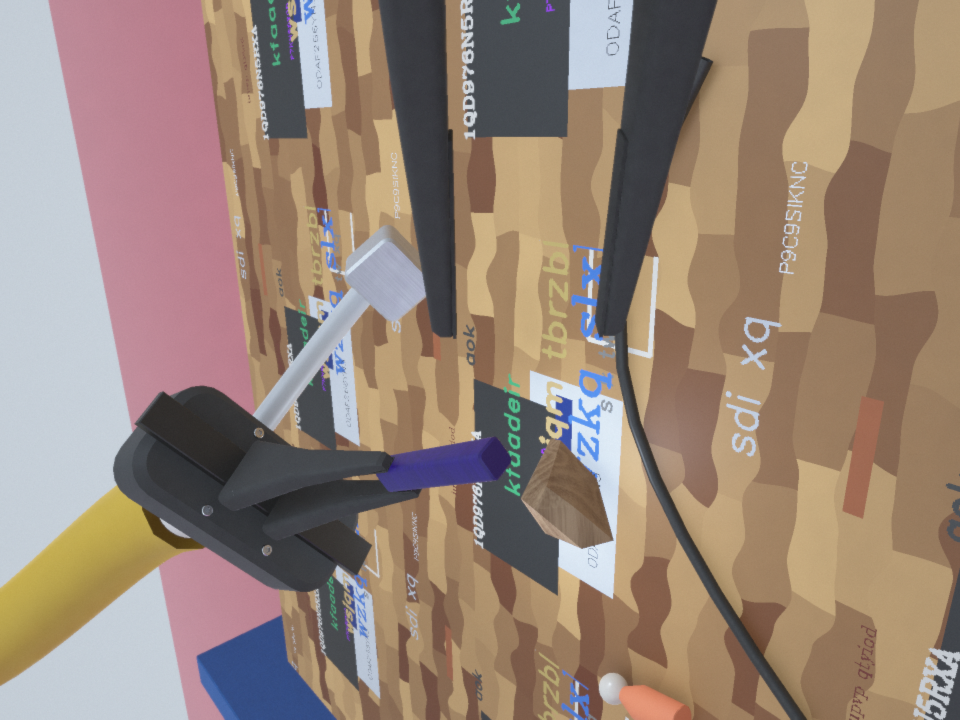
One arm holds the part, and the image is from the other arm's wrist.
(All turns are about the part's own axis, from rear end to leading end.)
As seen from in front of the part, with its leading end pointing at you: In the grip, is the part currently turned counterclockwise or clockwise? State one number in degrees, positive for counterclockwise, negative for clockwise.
-15
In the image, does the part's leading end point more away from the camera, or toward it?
toward
